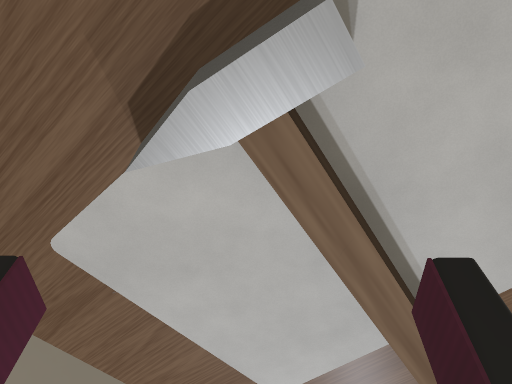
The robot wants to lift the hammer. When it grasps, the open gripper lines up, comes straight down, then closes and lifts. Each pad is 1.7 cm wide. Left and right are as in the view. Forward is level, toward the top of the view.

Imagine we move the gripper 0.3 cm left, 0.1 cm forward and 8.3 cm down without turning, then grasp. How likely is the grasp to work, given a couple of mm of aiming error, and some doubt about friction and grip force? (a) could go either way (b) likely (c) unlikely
c

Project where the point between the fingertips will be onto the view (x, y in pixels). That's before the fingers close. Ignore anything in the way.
[235, 125]

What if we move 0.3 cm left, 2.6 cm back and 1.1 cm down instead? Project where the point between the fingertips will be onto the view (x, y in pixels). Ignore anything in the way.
[220, 320]

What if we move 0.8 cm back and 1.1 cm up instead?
[221, 347]
